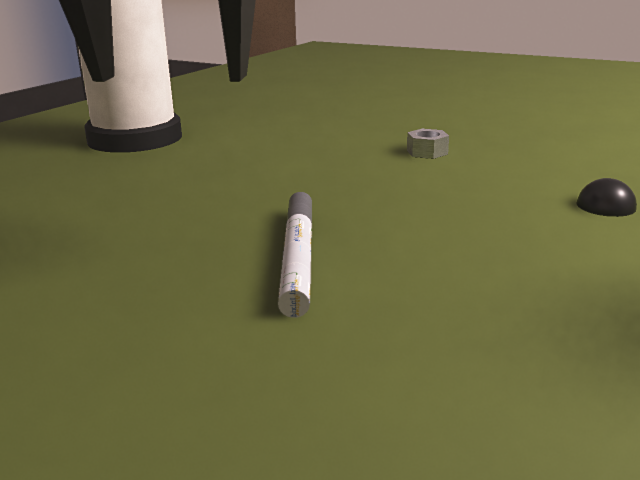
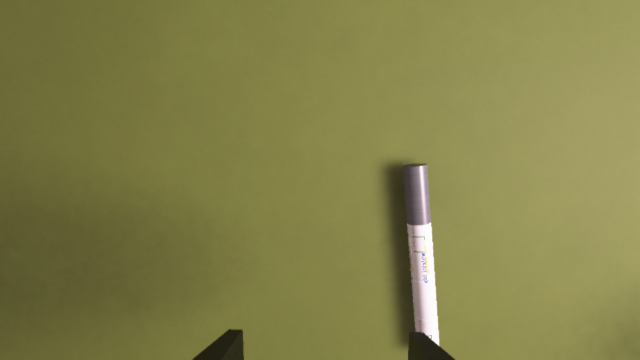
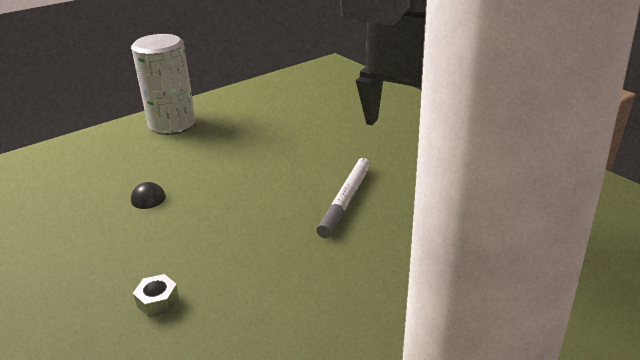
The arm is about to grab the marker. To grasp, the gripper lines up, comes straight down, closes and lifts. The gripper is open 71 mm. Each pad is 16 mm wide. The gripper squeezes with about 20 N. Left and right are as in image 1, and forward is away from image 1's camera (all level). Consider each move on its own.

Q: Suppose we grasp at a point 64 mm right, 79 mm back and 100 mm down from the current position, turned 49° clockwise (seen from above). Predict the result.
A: It slips out as the fingers close.

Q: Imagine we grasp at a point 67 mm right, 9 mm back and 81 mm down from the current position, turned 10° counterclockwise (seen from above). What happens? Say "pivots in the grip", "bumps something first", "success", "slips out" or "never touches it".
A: never touches it

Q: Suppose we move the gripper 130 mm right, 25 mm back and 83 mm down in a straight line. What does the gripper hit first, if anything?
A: Nothing
